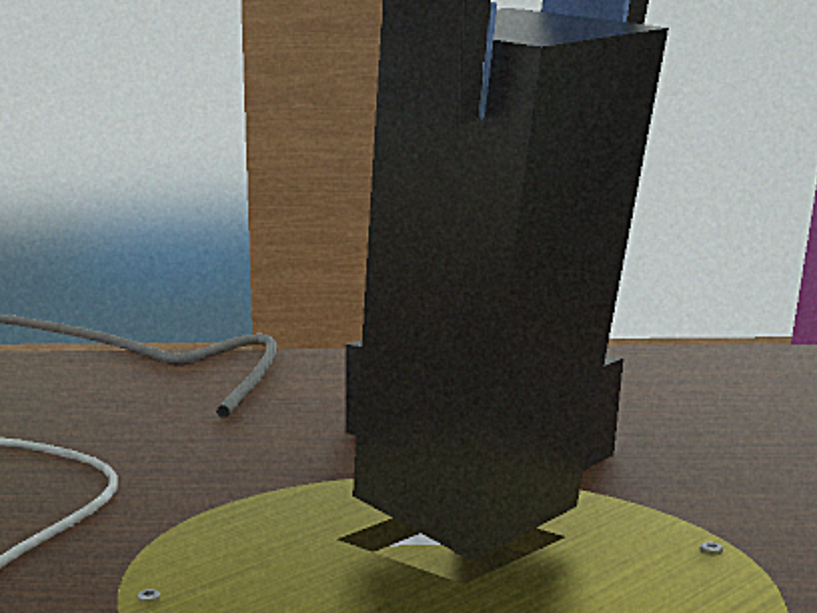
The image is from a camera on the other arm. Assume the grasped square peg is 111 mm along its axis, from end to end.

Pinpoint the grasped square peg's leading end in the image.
[463, 501]
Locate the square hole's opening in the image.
[450, 538]
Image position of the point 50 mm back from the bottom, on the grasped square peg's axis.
[487, 315]
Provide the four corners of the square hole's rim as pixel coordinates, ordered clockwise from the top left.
[336, 539], [439, 500], [567, 536], [464, 584]
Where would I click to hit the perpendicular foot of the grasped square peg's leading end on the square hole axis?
[452, 505]
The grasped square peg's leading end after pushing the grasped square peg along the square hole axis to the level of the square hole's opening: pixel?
[462, 533]
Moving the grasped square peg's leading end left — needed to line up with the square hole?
Yes
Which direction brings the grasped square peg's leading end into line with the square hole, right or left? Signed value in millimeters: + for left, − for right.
3.0
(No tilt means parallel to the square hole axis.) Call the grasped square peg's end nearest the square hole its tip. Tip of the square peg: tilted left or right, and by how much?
Left by 3.9°
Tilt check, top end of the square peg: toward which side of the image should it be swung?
Left
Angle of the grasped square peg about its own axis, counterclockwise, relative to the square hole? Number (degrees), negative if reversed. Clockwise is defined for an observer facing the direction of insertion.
-2.0
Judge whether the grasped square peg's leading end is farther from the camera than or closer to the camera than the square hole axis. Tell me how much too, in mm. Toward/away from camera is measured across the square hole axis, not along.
Farther, 3.7 mm
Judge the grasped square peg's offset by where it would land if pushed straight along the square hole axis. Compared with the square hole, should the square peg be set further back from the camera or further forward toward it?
Further forward
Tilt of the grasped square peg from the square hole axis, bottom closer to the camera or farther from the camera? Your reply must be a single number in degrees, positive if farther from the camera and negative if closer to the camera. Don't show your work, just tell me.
9.7
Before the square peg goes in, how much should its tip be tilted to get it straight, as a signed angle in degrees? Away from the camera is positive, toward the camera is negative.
-9.7°
